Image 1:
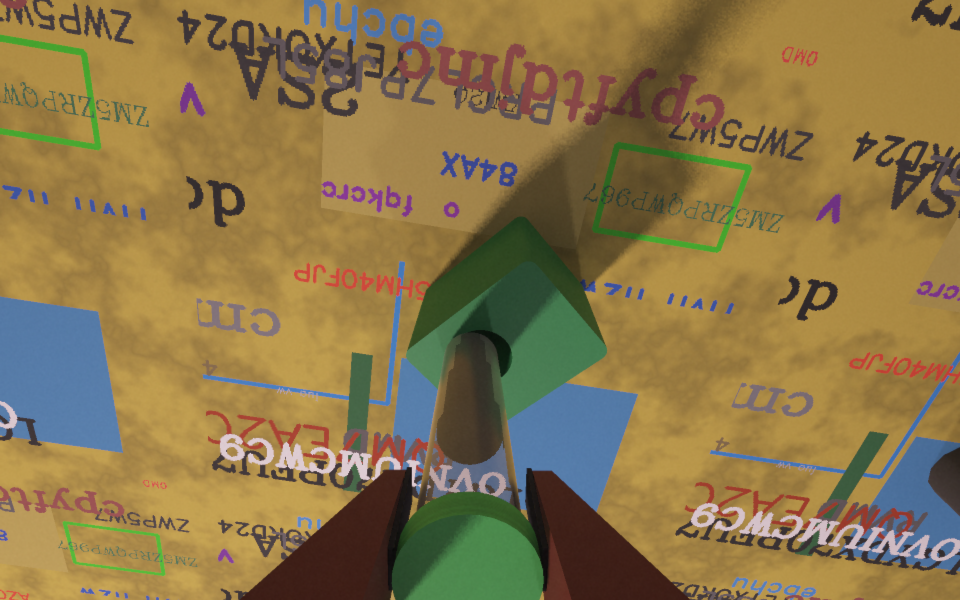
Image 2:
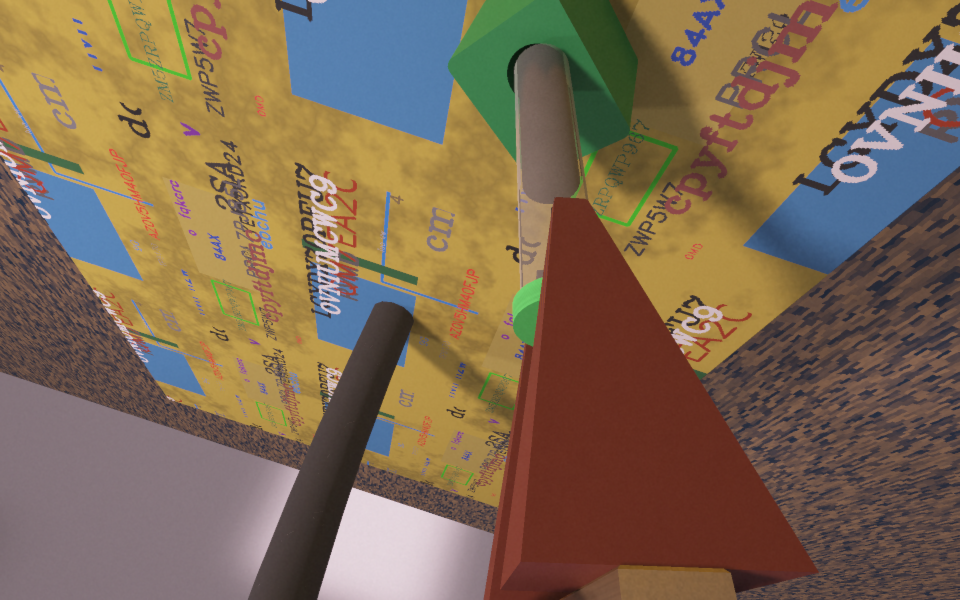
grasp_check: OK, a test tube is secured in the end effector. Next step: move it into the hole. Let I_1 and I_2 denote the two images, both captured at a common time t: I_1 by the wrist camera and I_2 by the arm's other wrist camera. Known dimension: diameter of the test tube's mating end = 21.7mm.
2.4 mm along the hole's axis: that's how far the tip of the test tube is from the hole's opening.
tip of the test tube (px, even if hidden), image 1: [470, 357]
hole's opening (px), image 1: [481, 357]
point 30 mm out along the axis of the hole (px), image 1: [478, 401]
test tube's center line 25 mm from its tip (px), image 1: [470, 379]
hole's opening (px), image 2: [537, 75]
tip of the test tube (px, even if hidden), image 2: [541, 69]
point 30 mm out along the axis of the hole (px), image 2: [523, 115]
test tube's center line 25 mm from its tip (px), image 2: [544, 106]
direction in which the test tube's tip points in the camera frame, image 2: [0.02, -0.81, 0.58]
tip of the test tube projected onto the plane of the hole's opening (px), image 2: [542, 66]
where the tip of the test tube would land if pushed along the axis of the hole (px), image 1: [471, 354]
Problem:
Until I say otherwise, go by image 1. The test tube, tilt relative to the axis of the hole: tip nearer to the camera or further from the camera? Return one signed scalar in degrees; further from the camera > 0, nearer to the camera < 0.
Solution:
+13
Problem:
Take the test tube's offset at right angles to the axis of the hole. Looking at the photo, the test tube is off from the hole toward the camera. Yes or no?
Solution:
Yes
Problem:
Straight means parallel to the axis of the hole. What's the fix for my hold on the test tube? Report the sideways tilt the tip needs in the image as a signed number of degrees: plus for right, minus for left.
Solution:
2°
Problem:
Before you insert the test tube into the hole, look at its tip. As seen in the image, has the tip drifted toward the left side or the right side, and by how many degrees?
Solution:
The left side, 2 degrees
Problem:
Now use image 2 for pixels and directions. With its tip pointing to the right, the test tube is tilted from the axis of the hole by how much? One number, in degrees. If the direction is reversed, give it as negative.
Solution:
-13
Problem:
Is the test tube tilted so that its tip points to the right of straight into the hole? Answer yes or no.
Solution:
no
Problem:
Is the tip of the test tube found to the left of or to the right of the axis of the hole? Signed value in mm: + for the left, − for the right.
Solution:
-0.5
